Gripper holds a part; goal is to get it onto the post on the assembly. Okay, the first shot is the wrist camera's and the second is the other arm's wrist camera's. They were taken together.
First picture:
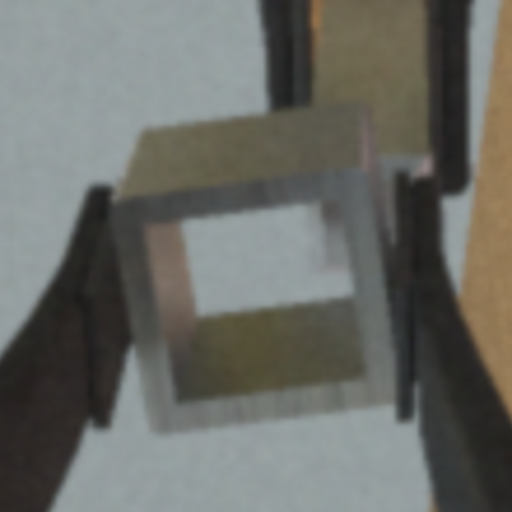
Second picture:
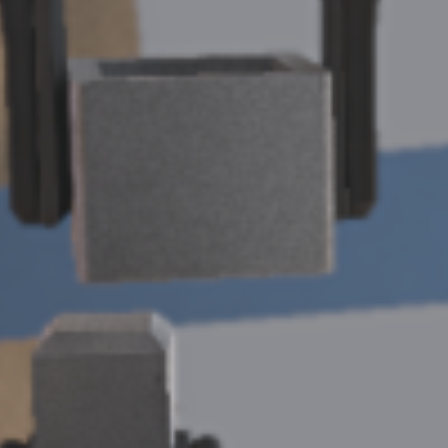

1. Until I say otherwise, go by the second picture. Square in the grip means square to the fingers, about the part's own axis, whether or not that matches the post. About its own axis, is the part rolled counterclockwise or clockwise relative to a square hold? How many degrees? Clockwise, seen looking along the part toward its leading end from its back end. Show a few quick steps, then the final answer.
Across its leading end, its midline runs from (75, 260) to (316, 249)
Square in the fingers, that would run from (75, 257) to (318, 252)
So it's rolled about 7° counterclockwise
Answer: counterclockwise, 7 deg

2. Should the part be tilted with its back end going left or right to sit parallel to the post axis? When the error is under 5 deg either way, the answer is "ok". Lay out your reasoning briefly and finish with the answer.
Leading end at (196, 255)
10 mm back along its center line: (194, 160)
If it were straight, that would be at (194, 159)
The difference has a component of 0.1 px left
At about 9.67 px/mm, that's 0.1 / 9.67 = 0.0 mm
Its back end leans asin(0.0 / 10) = 0° that way
Answer: ok

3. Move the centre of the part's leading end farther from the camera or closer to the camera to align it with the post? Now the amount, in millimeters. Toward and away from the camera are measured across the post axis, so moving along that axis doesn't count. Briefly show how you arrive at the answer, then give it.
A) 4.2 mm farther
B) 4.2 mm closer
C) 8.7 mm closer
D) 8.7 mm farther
The second picture: leading end at (196, 255), post at (103, 322)
The first picture: leading end at (270, 223), post at (367, 222)
Let g be the gap along the axis, d the offset away from the second picture's camera, and s the offset to the right in the second picture
s ≈ 10.0 mm
In the second picture it looks 6.6 mm out along the axis: 0.98 g + 0.19 d = 6.6
In the first picture it looks 0.5 mm out along the axis: 0.42 g + 0.9 d + 0.11 s = 0.5
Solving: g = 7.5 mm, d = -4.2 mm
Answer: A

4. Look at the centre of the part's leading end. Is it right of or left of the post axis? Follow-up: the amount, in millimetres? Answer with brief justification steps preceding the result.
Leading end at (196, 255), post at (103, 322)
Gap along the axis ≈ 7.6 mm
Pushed straight on, it lands at (198, 326)
Its miss has a component of 94.8 px right
Scale that way ≈ 9.48 px/mm
Offset = 94.8 / 9.48 = 10.0 mm
Answer: right, 10.0 mm

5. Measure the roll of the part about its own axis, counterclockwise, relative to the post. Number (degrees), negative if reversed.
7

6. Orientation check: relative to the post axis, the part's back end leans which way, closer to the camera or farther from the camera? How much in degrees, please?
closer, 2 deg
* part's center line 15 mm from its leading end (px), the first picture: (260, 282)
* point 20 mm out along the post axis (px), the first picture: (364, 306)
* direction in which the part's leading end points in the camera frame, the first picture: [-0.01, -0.21, 0.98]
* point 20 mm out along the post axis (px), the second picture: (97, 135)
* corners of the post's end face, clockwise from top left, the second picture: (60, 314), (153, 311), (149, 330), (51, 332)
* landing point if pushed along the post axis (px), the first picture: (275, 194)

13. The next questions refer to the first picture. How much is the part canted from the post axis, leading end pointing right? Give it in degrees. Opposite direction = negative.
0

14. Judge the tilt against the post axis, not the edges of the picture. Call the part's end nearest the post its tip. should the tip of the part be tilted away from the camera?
no

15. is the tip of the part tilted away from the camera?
yes
